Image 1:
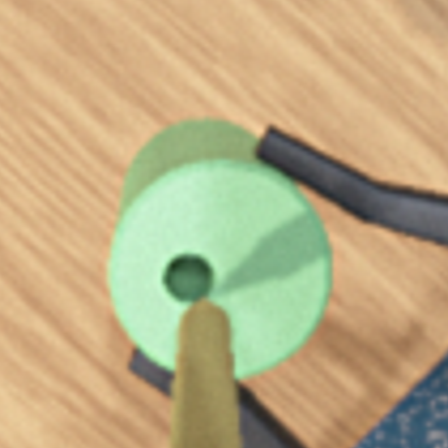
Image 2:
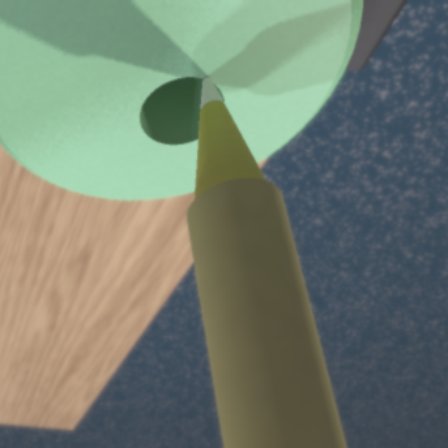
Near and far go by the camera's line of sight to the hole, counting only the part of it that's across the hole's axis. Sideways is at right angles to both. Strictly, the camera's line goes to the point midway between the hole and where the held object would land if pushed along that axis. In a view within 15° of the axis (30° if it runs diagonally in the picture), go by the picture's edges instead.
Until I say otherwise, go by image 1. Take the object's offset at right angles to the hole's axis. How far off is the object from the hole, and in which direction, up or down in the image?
4.4 mm down

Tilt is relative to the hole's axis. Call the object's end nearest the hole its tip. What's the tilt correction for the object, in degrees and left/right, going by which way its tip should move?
2° left

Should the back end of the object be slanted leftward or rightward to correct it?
It should be slanted rightward.

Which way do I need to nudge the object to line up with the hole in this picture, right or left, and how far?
Left, 3.3 mm

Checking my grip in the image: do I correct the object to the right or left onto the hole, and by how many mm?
Left, 3.3 mm
